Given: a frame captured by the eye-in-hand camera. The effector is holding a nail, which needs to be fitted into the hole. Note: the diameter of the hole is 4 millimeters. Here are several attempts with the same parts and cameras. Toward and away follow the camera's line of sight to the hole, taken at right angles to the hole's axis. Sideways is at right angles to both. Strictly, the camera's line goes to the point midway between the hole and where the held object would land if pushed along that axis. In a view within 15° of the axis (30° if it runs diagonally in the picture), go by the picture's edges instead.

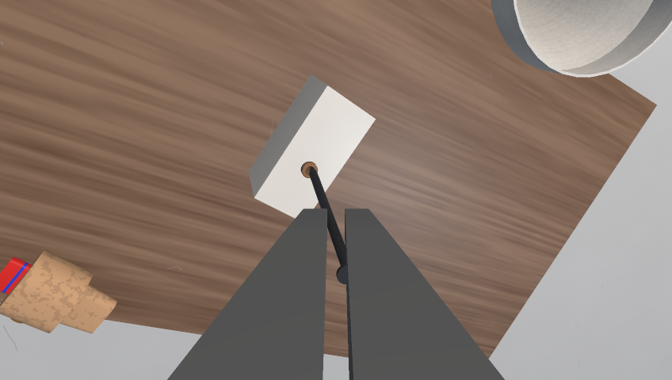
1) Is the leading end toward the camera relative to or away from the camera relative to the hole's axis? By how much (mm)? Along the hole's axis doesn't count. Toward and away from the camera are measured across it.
Toward, 1.1 mm

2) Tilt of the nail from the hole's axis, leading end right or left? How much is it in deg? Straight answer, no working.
Right, 6°
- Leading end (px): (311, 167)
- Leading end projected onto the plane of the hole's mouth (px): (311, 167)

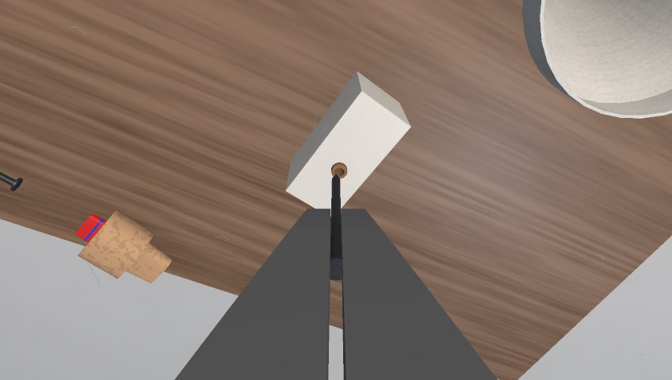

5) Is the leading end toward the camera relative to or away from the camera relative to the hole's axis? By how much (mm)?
Toward, 0.1 mm

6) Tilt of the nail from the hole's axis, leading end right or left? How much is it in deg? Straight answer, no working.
Right, 1°
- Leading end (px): (336, 174)
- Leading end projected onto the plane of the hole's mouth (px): (335, 172)

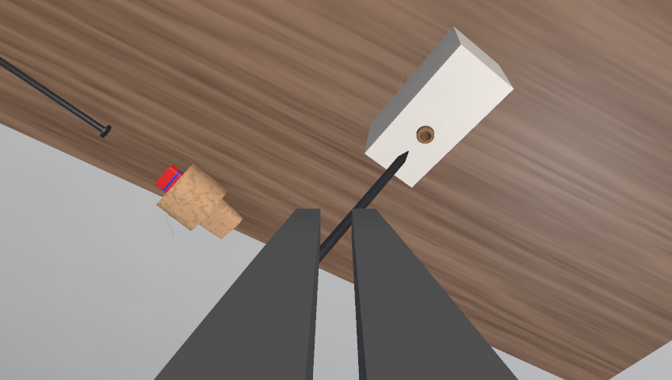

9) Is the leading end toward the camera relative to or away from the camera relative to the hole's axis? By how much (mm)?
Away, 2.8 mm

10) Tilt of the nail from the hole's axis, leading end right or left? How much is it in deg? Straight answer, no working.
Right, 30°
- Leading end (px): (408, 151)
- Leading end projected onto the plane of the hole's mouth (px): (408, 143)

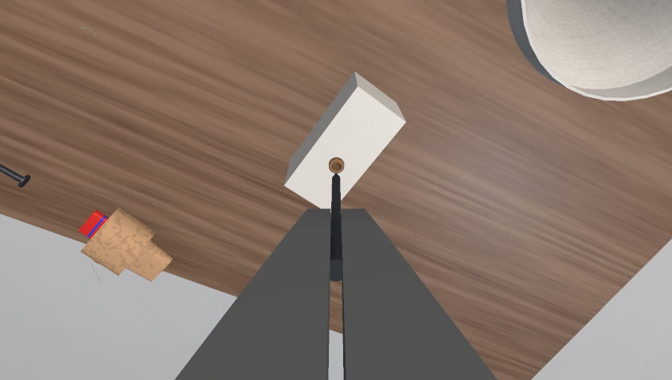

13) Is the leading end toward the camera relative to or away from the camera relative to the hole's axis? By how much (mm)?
0.0 mm

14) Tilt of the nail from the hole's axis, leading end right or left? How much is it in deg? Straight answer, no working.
0°
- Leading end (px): (336, 173)
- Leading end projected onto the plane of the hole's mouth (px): (336, 166)

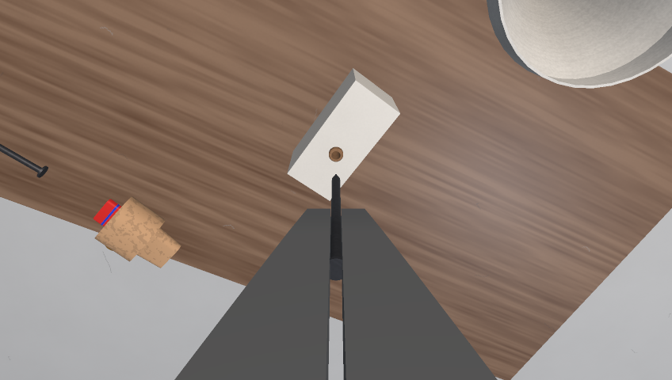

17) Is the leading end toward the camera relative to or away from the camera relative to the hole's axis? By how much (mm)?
0.0 mm

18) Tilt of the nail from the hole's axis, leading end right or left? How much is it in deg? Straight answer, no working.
0°
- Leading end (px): (336, 174)
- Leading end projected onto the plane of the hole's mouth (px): (336, 155)

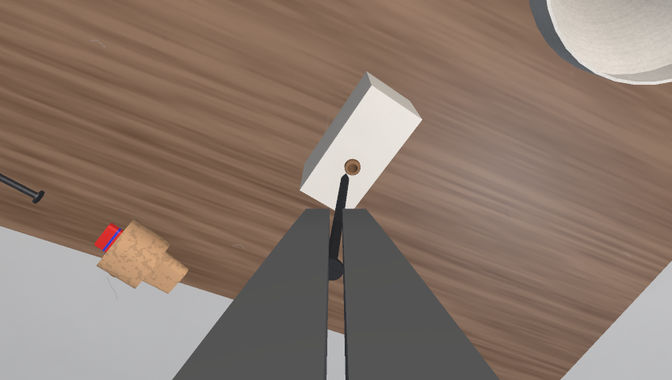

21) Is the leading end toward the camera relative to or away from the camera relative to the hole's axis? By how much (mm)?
Away, 0.8 mm

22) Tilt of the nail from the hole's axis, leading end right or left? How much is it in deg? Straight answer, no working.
Right, 5°
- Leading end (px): (345, 174)
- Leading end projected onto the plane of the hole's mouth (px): (345, 170)

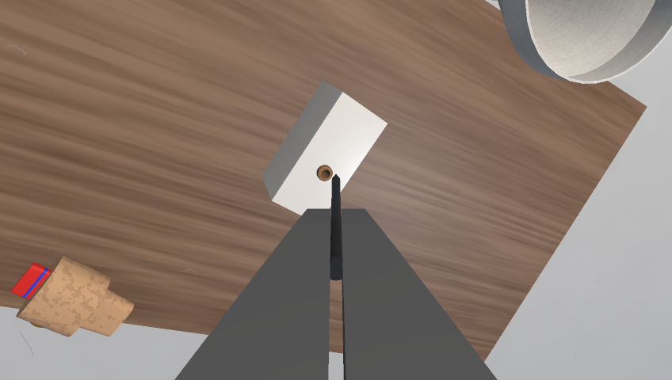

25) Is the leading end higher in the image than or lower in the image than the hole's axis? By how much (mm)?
Higher, 1.5 mm

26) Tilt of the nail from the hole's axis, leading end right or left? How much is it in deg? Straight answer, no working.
Right, 17°
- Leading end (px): (336, 174)
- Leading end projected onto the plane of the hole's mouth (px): (332, 170)

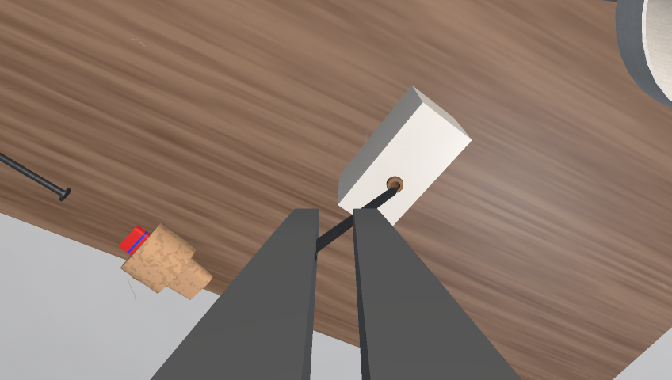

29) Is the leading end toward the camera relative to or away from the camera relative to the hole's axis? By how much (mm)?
Away, 0.7 mm

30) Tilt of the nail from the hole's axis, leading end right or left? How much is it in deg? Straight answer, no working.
Right, 27°
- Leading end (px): (397, 187)
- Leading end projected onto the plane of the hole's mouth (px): (397, 187)
